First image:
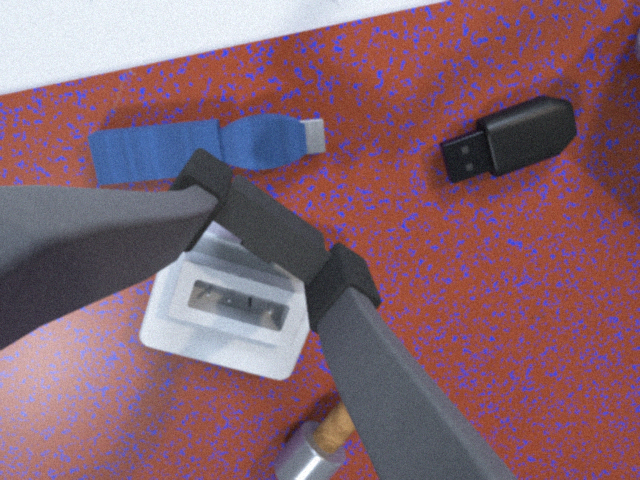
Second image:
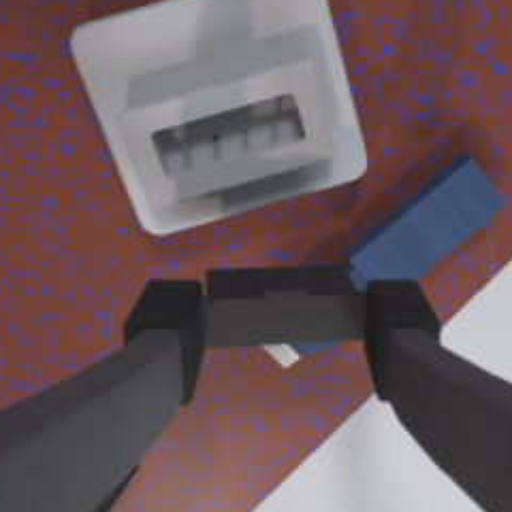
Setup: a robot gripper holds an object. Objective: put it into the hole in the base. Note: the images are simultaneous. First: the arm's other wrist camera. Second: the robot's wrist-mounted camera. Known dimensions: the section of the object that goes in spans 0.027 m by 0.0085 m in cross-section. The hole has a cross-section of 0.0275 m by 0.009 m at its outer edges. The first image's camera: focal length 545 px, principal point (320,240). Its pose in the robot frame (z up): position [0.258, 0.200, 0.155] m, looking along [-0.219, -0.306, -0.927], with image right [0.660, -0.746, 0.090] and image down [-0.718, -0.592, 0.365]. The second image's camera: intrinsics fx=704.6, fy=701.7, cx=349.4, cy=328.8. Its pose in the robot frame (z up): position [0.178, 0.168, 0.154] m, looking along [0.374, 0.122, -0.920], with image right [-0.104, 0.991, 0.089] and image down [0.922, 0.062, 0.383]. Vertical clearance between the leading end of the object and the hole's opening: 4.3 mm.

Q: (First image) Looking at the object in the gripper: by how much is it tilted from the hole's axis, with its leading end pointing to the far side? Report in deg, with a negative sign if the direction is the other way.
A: 5
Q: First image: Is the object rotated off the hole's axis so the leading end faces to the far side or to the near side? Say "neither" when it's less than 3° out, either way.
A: Far side
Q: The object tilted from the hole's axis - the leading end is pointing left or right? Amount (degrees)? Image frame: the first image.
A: Right, 4°
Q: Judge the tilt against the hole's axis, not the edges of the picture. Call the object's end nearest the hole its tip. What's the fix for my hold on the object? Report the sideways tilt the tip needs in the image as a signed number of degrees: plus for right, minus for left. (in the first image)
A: -4°
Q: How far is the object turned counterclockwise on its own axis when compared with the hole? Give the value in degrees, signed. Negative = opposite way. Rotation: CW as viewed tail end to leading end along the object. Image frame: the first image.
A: -17
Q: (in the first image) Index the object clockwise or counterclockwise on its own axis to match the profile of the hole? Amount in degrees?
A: Counterclockwise, 17°
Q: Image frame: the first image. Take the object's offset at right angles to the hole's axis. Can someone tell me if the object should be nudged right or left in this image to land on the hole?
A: It should be nudged left.
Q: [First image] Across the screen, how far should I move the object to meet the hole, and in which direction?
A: 7.7 mm to the left
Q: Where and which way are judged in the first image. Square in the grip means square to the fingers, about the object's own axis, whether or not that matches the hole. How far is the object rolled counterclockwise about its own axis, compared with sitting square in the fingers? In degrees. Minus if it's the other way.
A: 0
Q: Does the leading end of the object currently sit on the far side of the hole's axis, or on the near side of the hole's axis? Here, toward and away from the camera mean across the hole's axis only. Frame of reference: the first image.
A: Near side
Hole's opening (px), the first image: (239,306)
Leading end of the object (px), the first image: (272,217)
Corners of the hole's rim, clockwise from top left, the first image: (195,278), (290,306), (280,332), (186,306)
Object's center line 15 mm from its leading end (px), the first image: (269,233)
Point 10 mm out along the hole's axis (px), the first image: (237,324)
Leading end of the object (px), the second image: (276,286)
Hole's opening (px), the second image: (229,136)
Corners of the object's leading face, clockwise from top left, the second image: (205,268), (345,264), (343,303), (207,309)
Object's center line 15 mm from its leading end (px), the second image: (284,317)
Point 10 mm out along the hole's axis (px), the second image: (225,144)
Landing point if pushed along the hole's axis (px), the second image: (276,280)
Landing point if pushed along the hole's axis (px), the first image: (272,212)
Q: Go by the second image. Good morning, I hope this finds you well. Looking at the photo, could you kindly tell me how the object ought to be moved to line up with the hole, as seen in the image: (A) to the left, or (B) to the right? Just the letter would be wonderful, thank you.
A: A
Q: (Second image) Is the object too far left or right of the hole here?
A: right
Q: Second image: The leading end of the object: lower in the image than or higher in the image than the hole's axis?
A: Lower
